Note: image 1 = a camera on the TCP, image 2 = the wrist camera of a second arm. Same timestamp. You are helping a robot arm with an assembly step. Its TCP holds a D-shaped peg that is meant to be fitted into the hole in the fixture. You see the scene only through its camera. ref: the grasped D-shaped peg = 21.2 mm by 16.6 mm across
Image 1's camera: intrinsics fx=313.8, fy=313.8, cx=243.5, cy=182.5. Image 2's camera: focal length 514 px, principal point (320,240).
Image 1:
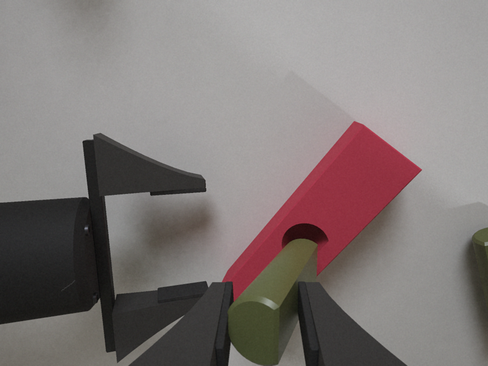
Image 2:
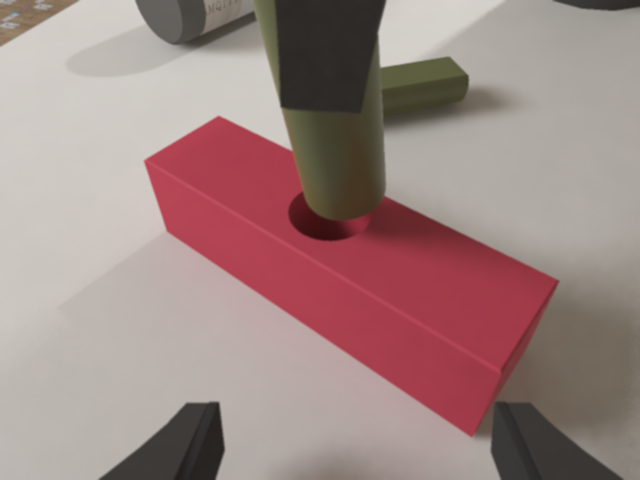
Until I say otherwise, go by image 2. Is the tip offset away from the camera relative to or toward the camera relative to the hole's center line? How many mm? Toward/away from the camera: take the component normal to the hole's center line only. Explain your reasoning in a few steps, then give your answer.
Image 2: tip at (345,189), hole at (329,211)
Image 1: tip at (304,260), hole at (305,245)
Let g be the gap along the axis, d the offset away from image 2's camera, and s the offset to the right in image 2
s ≈ 4.0 mm
In image 2 it looks 5.5 mm out along the axis: 0.73 g + 0.68 d - 0.01 s = 5.5
In image 1 it looks -0.1 mm across the axis (right is positive): 1.0 d + 0.01 s = -0.1
Solving: g = 7.7 mm, d = -0.1 mm
Final answer: 0.1 mm toward
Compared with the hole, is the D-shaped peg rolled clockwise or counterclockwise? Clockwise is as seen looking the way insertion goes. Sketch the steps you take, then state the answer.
Across its tip, its midline runs from (309,192) to (381,186)
Matched to the hole, that would run from (317,175) to (375,205)
So it's rolled about 38° counterclockwise
Final answer: counterclockwise
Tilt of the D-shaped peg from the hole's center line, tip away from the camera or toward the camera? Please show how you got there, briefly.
If it were straight, the D-shaped peg would be seen about 50° from end-on
It's seen about 39° from end-on
Its tail end leans 50 - 39 = 11° toward the camera, so its tip points away from the camera
Final answer: away
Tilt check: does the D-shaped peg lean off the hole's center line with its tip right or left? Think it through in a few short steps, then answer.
Tip at (345,189)
20 mm back along its center line: (336,135)
If it were straight, that would be at (346,123)
The difference has a component of 10.1 px left
At about 4.38 px/mm, that's 10.1 / 4.38 = 2.3 mm
Its tail end leans asin(2.3 / 20) = 7° that way, so its tip points right
Final answer: right
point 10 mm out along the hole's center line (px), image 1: (304,254)
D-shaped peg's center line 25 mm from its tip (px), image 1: (290,281)
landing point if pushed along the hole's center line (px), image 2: (344,211)
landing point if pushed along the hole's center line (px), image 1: (304,252)
